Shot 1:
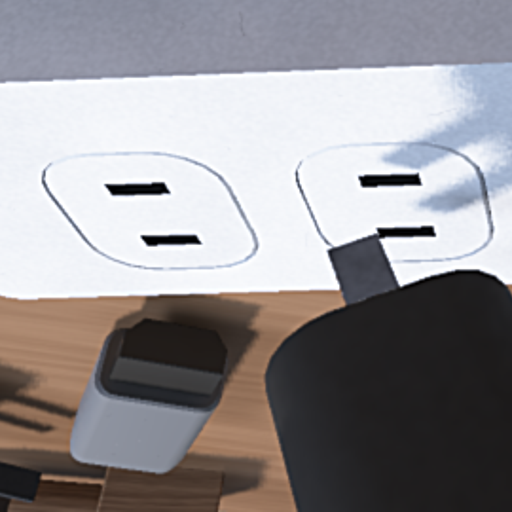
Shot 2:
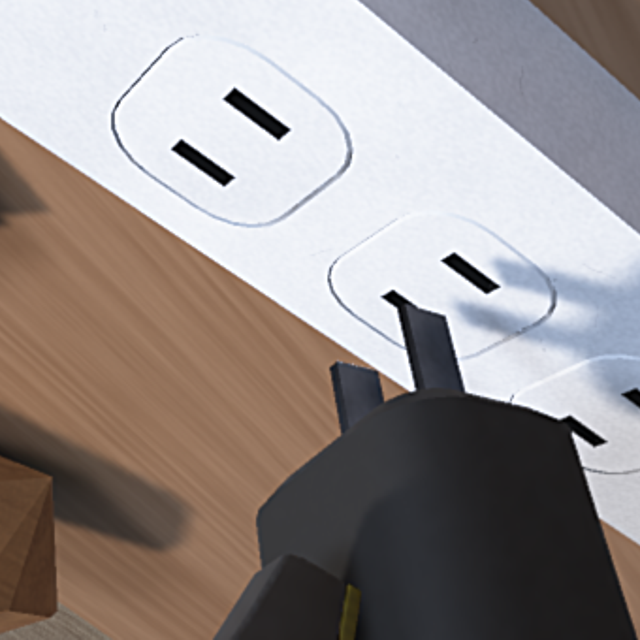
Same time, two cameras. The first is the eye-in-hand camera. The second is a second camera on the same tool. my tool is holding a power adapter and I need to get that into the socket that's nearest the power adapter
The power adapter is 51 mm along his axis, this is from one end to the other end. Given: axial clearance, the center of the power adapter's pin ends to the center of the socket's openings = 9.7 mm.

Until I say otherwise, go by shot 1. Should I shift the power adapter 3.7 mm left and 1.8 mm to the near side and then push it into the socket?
Not yet. That move goes the wrong way. Tilt the power adapter's rear end 20 deg left and 20 deg to the far side, pivoting on its leading end. Roll it 3 deg counterclockwise, as seen from its rear end. Move the power adapter 3.7 mm right and 1.8 mm to the near side. Then guide it straight in.
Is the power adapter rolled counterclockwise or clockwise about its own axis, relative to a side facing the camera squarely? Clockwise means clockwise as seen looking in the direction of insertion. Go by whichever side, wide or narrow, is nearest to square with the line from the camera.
Clockwise
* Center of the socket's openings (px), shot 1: [398, 207]
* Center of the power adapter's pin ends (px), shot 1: [360, 280]
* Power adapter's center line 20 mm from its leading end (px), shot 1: [408, 402]
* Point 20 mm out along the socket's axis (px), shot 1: [384, 354]
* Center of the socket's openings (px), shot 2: [439, 292]
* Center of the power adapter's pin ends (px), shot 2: [386, 339]
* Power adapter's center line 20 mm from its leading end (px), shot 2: [420, 495]
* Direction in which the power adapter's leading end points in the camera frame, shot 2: [-0.27, -0.76, 0.60]
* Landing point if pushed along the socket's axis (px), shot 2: [410, 276]
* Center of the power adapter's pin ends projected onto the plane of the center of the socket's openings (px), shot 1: [368, 212]
